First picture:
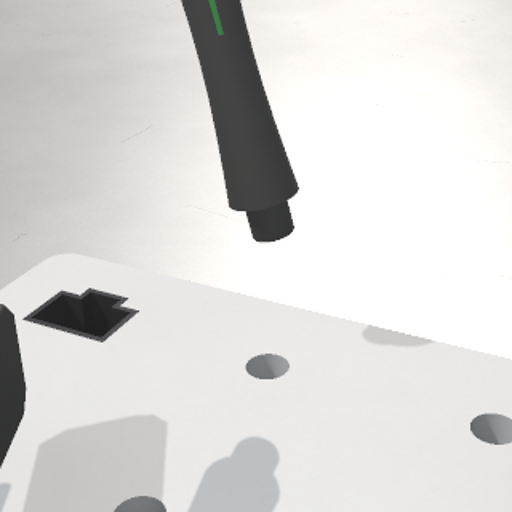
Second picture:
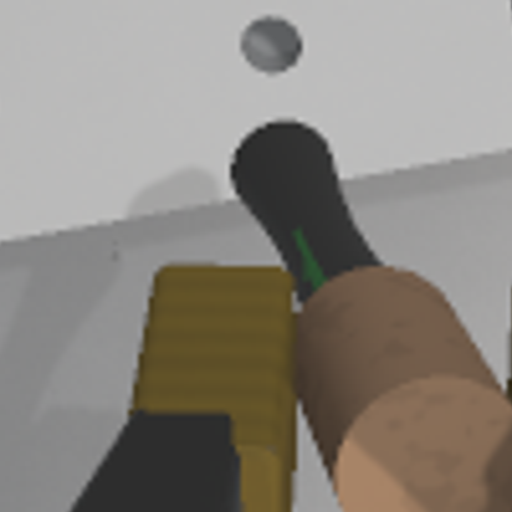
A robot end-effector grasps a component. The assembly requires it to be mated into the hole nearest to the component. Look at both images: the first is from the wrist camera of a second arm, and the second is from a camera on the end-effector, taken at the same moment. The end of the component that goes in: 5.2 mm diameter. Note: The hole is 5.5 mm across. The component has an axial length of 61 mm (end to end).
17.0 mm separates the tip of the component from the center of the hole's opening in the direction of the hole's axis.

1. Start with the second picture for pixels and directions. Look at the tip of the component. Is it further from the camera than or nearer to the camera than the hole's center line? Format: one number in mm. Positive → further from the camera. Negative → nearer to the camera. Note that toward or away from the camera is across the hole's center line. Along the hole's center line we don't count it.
3.2
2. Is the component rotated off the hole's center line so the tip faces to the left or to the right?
left
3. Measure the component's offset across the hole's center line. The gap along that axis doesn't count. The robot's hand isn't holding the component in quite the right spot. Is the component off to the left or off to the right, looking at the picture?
It's off to the right.
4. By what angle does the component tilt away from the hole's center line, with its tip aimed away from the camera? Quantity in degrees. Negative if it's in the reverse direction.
6
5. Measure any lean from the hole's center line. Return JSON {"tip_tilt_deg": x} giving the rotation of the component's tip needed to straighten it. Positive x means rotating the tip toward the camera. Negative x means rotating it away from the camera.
{"tip_tilt_deg": 6}
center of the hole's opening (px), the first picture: (267, 366)
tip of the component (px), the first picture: (273, 233)
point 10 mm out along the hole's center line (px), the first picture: (265, 298)
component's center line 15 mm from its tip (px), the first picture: (242, 115)
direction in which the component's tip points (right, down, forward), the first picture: [0.23, 0.89, 0.39]
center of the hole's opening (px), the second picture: (271, 45)
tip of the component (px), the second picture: (273, 151)
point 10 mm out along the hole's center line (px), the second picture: (263, 84)
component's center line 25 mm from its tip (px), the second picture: (325, 255)
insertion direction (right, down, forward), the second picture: [-0.02, -0.40, 0.92]
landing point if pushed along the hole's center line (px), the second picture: (285, 81)
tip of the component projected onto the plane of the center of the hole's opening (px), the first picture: (277, 350)
